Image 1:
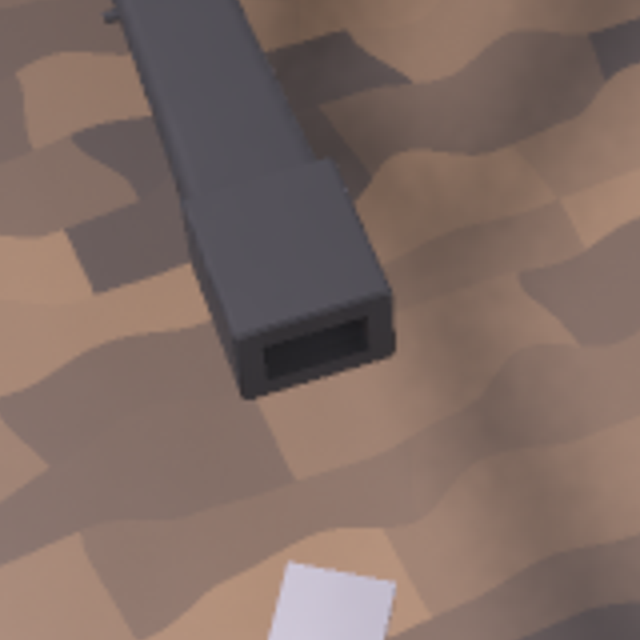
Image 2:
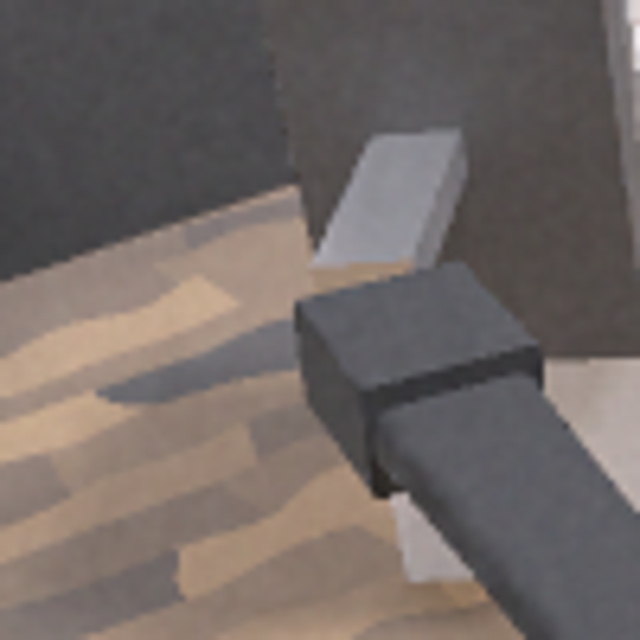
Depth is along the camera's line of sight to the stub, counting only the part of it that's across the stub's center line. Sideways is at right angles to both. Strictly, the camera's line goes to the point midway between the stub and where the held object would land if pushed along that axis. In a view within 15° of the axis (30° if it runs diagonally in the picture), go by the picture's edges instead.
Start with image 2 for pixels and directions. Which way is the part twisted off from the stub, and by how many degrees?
Clockwise, 4°
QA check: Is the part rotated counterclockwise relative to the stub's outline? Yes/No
No
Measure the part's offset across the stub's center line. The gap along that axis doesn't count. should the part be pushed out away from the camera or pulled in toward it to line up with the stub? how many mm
pushed out away from the camera, 7 mm
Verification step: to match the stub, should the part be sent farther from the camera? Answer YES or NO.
YES
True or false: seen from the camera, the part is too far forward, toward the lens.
True
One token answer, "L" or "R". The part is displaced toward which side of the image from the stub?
R
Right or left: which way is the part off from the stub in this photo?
It's off to the right.
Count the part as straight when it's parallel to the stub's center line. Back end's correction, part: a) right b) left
b
